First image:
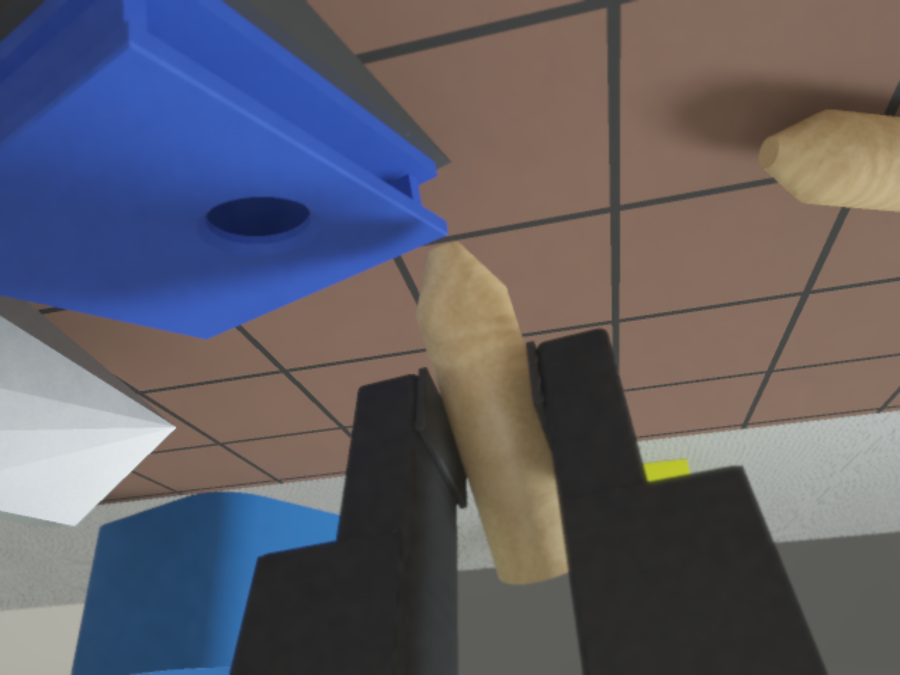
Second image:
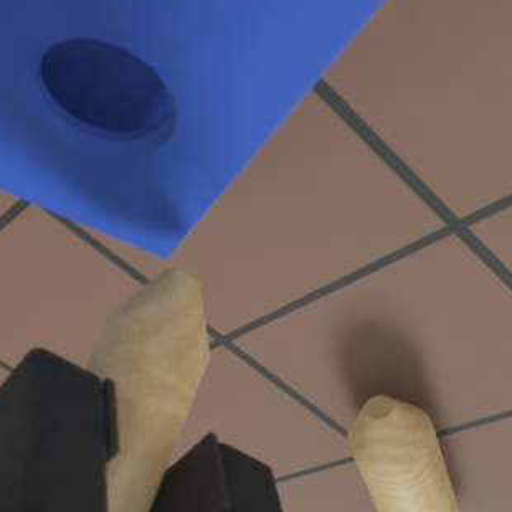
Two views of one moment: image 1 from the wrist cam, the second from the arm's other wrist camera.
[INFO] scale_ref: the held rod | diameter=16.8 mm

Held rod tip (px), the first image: [443, 247]
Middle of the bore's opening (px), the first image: [260, 228]
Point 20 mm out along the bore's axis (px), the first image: [271, 340]
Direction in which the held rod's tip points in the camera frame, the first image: [-0.30, -0.95, 0.01]
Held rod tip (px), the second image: [182, 276]
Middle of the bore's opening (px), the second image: [97, 102]
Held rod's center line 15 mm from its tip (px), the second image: [145, 368]
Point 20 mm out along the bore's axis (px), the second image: [47, 236]
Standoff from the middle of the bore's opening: 5.3 mm
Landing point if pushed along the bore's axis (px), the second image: [190, 247]
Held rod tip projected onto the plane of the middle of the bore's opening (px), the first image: [438, 221]
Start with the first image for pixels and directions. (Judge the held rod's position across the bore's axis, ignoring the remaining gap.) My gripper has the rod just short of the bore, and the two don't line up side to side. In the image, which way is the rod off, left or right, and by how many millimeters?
Right, 30.7 mm
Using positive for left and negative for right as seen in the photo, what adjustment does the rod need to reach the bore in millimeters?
+30.7 mm
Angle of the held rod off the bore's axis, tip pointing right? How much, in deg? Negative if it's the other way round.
-9
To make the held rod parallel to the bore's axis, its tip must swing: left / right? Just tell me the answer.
Right
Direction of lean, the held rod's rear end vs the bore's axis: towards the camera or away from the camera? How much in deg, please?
15° away
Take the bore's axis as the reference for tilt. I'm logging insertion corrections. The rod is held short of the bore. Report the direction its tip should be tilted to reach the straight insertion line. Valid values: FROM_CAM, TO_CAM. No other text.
FROM_CAM
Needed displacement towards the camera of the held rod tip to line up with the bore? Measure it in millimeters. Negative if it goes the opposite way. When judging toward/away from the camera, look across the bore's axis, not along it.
5.2
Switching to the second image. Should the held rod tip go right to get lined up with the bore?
No
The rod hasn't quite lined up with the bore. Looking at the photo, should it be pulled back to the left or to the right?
It should be pulled back to the left.
